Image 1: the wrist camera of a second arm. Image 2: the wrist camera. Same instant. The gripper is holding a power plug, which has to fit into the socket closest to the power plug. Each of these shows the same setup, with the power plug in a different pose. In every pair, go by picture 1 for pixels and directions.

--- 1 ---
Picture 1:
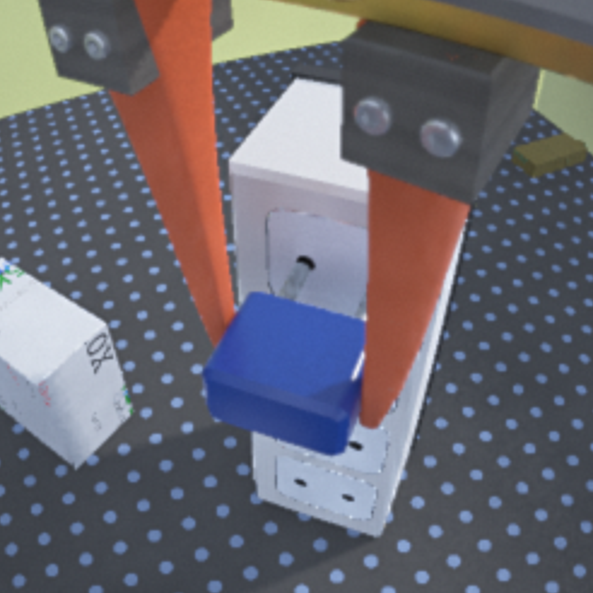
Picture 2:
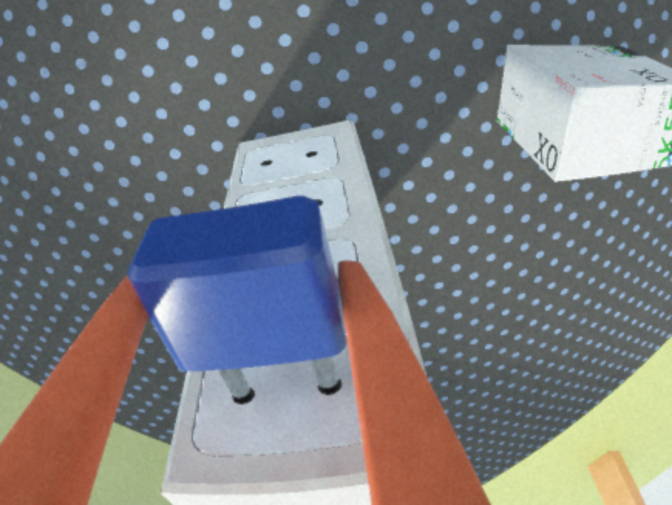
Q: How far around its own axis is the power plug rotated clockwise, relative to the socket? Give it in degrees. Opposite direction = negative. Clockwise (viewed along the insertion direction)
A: 0
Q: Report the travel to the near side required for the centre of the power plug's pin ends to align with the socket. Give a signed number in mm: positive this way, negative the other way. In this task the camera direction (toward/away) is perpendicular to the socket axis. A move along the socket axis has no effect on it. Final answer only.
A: -0.3
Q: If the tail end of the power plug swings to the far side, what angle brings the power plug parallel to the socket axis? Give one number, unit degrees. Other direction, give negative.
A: 0
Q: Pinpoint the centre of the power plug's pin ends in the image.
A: x=339, y=277
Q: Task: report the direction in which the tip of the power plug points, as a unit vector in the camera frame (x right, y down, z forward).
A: [0.35, -0.69, 0.63]

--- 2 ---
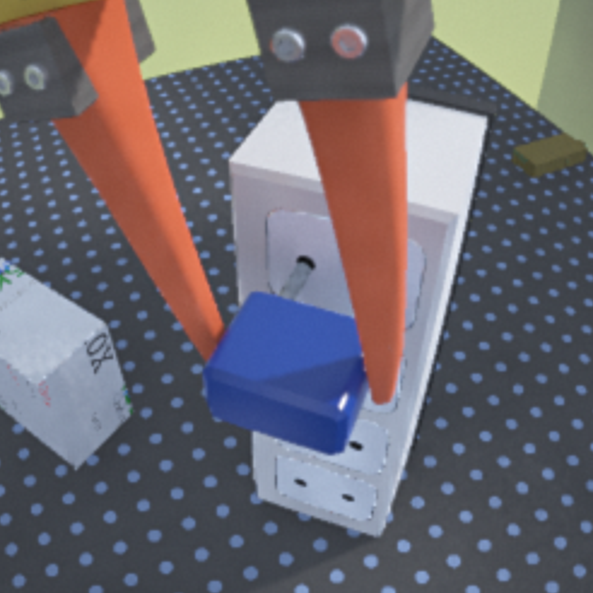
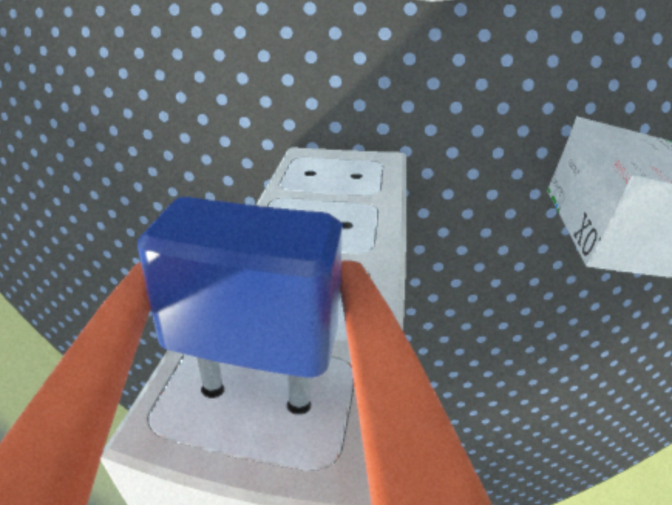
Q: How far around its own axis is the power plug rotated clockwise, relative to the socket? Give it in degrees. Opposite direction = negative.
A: 0
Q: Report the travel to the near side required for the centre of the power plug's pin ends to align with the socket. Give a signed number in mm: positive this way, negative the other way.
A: 0.4
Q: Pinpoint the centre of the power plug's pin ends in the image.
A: x=339, y=278
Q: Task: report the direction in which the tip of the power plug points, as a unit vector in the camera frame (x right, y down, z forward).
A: [0.36, -0.69, 0.63]
